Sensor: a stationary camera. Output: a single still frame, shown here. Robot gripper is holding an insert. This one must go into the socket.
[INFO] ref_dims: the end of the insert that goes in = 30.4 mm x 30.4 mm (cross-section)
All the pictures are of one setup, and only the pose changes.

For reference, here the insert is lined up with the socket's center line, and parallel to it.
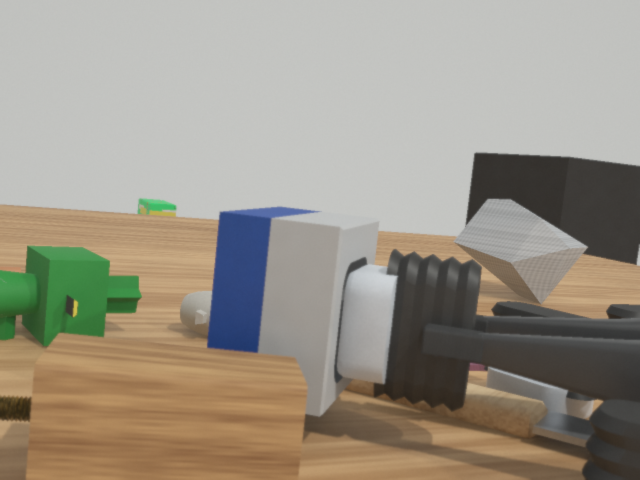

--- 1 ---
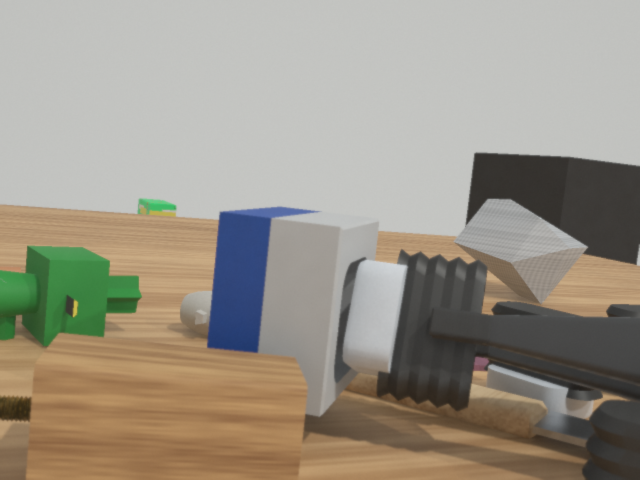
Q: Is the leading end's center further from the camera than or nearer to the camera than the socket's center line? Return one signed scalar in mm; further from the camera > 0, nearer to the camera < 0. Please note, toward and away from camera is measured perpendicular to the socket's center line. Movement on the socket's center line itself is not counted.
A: 0.5
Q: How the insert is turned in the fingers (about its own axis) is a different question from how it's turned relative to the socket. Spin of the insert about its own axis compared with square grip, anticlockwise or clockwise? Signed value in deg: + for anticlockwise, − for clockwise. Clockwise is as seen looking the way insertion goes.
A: 0
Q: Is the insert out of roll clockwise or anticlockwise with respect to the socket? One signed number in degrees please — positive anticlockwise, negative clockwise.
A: -20
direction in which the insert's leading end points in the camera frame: [-0.96, -0.13, 0.23]
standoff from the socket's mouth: 1.6 mm

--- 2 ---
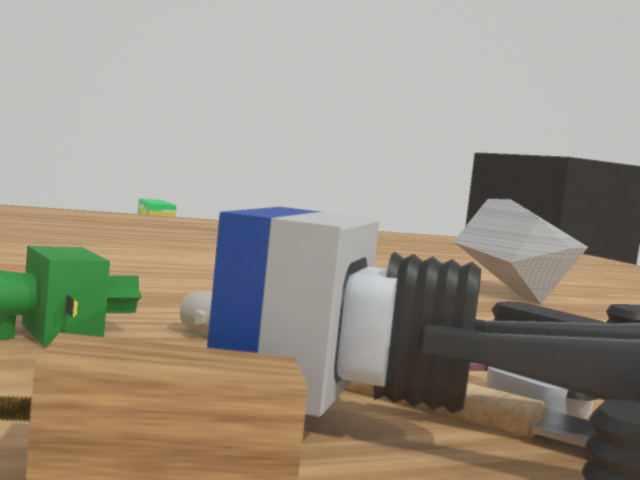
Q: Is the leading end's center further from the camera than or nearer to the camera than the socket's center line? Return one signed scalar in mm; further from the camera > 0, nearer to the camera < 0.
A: 0.3
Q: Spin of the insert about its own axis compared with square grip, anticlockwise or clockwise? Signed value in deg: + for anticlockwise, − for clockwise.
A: 3
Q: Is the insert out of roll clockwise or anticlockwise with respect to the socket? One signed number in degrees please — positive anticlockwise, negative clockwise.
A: 0
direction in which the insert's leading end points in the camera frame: [-0.96, -0.12, 0.25]
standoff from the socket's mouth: 0.2 mm

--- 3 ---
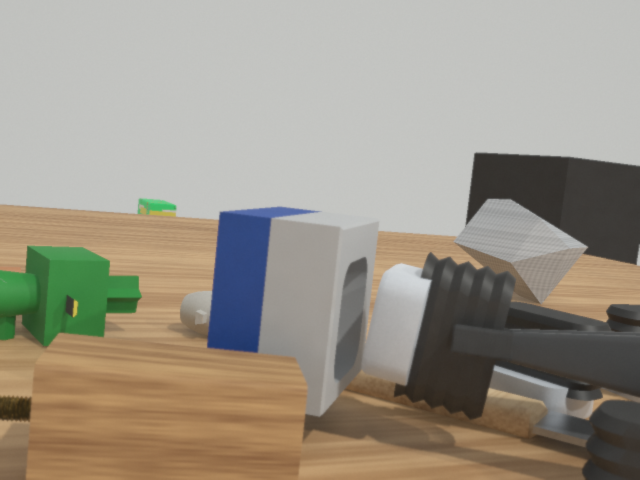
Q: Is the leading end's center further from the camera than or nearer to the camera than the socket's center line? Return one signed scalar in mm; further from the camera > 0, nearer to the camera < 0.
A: 1.4
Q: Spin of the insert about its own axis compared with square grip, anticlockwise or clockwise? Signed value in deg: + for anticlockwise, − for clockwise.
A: 10
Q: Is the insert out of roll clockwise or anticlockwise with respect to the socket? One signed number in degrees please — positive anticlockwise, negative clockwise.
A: 1
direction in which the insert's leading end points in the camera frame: [-0.94, -0.24, 0.24]
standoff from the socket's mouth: 8.0 mm

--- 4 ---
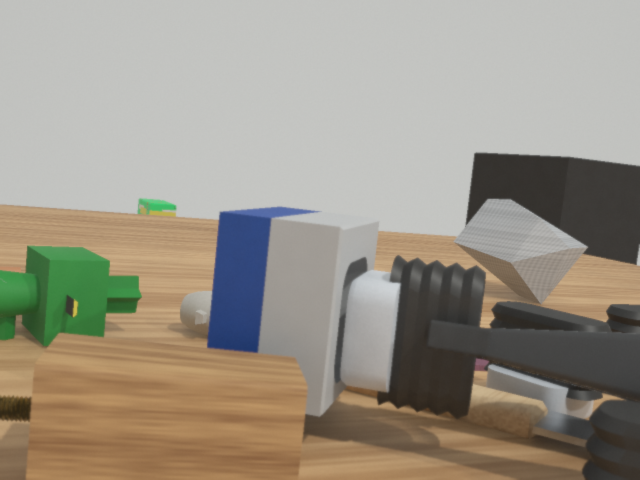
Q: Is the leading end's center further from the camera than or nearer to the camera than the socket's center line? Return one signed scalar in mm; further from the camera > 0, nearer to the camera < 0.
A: -1.8
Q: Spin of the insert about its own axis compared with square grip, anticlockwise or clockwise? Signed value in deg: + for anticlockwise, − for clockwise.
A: 15
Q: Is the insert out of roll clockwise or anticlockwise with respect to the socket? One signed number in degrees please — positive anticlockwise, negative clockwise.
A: 1
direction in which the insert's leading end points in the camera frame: [-0.96, -0.12, 0.25]
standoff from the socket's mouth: 1.7 mm

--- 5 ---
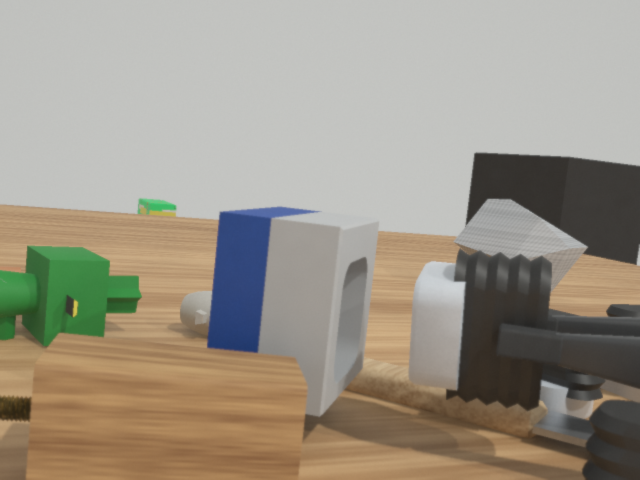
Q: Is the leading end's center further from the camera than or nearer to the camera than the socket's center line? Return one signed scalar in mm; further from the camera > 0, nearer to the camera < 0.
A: -0.9
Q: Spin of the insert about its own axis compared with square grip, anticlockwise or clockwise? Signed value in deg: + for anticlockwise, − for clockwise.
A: 9
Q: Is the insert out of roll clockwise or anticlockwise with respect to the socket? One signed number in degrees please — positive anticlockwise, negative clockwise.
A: 9
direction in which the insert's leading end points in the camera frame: [-0.96, -0.09, 0.26]
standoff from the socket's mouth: 19.5 mm

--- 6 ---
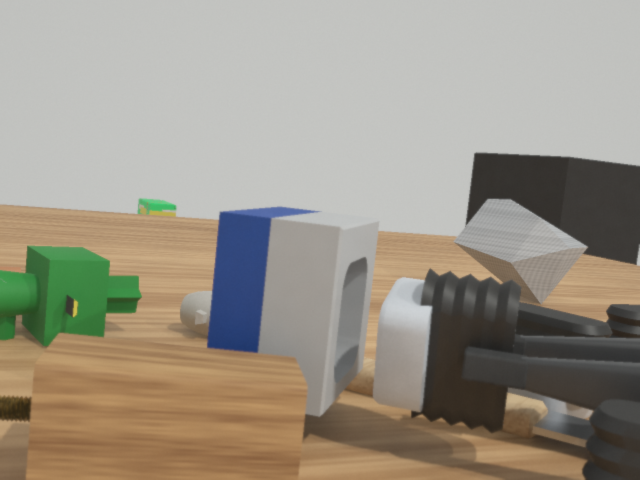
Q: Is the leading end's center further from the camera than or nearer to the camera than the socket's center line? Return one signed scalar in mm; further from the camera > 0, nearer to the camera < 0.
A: -3.7
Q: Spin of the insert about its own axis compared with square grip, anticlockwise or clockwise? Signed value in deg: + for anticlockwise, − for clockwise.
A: 13
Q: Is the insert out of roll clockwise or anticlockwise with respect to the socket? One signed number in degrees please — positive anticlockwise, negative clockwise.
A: 13
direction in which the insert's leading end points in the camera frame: [-0.96, -0.13, 0.26]
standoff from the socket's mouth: 11.6 mm
